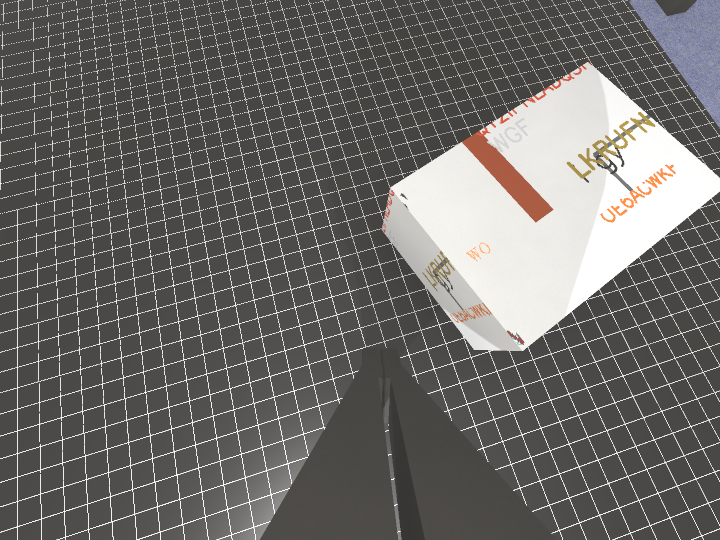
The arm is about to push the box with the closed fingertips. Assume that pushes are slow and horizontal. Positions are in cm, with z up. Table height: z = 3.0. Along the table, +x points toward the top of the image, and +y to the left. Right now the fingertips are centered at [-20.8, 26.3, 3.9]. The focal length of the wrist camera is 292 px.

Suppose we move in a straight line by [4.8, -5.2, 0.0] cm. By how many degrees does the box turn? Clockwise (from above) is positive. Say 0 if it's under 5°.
0

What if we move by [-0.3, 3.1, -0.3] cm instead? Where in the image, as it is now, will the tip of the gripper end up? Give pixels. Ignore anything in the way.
[312, 372]

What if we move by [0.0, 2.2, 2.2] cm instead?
[326, 370]
